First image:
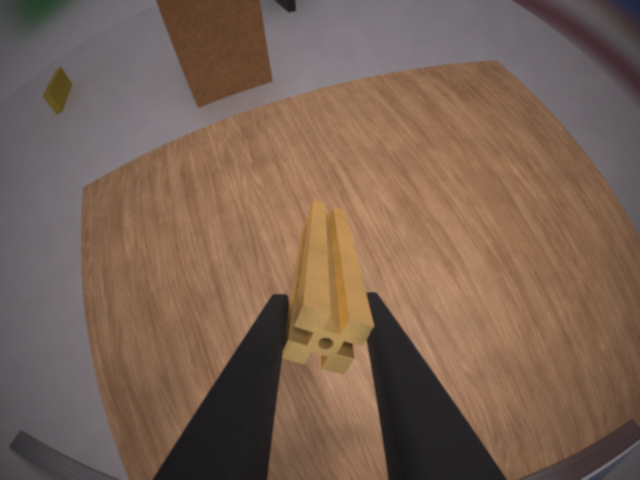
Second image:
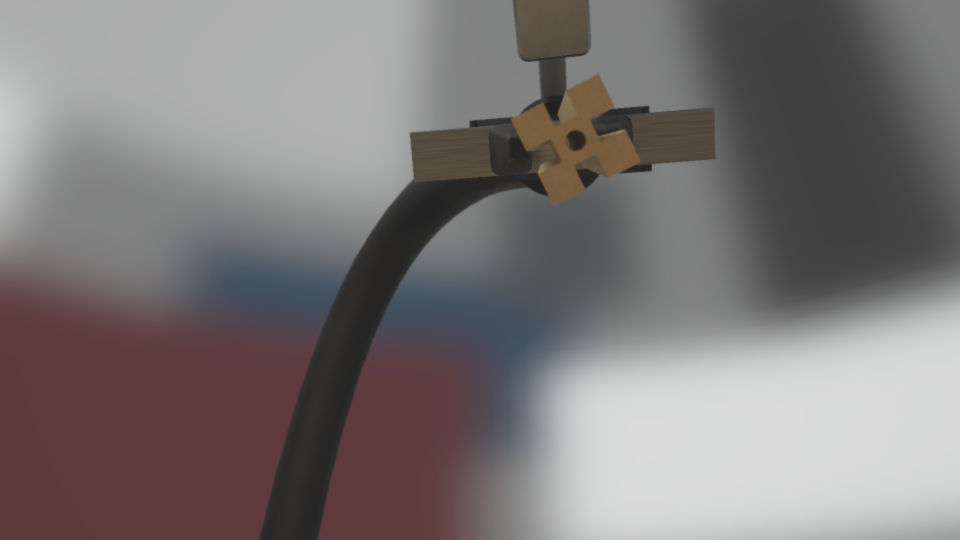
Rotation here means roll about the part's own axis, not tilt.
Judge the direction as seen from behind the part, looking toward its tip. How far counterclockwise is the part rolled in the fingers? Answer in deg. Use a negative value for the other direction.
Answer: -22
